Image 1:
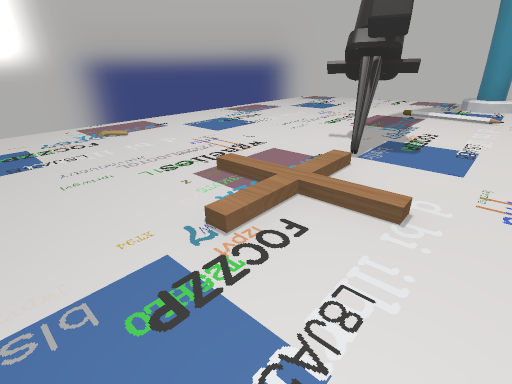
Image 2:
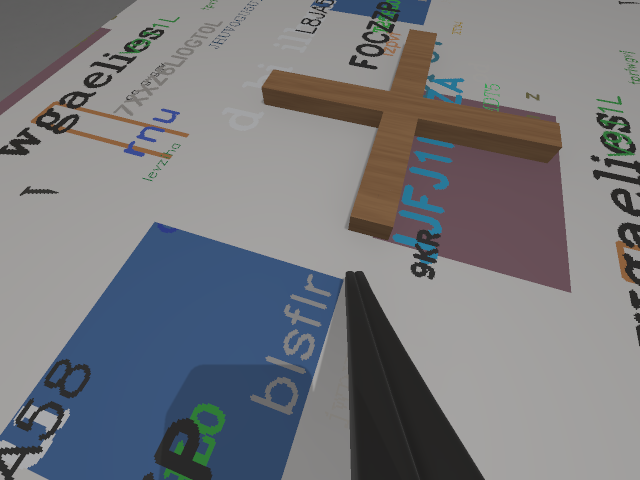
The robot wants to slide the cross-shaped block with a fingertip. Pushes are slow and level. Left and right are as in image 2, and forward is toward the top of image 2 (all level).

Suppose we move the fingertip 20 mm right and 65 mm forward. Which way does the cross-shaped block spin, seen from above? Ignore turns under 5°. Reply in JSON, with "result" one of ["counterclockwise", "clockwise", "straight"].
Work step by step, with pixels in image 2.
The push goes from [353, 280] to [386, 160].
In image 2, it goes mostly up.
The center of mass is at [401, 113].
The push's line passes through the center of mass.
Pushing up, through the center of mass, slides it with almost no turn.
Answer: {"result": "straight"}
